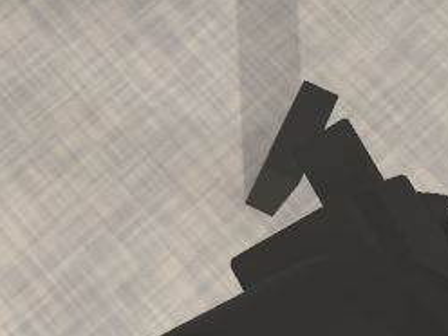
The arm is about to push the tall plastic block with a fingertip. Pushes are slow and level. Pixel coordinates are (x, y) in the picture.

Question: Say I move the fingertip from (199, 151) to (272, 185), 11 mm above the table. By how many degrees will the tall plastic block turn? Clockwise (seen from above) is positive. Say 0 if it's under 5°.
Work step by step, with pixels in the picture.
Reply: In the picture, it goes mostly right.
The center of mass is at (286, 155). Projected to the push's height, it's at (277, 171).
The push's line passes below the center of mass.
Pushing right, below the center of mass, turns it counterclockwise.
Answer: -53
